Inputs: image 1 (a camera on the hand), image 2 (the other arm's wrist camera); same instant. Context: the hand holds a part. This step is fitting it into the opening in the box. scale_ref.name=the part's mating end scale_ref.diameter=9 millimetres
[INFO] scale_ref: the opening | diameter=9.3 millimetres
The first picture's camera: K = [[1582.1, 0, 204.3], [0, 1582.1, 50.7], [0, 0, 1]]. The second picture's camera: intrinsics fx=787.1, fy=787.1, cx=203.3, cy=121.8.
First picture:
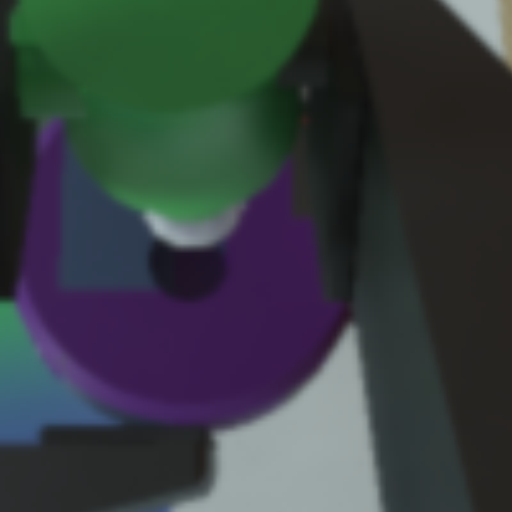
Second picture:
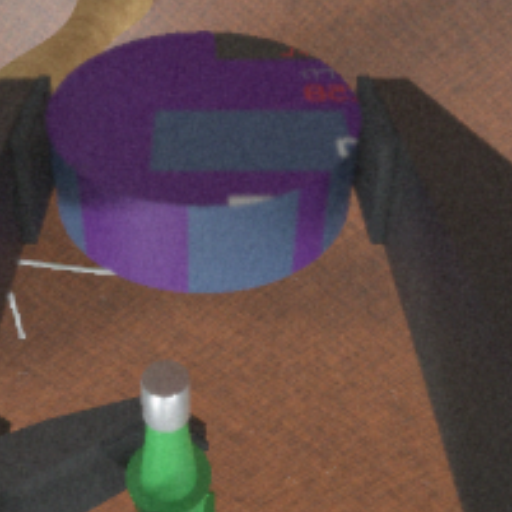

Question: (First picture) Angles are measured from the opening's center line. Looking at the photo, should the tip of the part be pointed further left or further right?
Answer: It should be pointed further left.
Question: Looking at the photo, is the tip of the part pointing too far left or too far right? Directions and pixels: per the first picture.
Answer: It's pointing too far right.
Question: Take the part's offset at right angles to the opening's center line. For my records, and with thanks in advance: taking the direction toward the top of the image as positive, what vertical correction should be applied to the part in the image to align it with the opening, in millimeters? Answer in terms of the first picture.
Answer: +3.5 mm
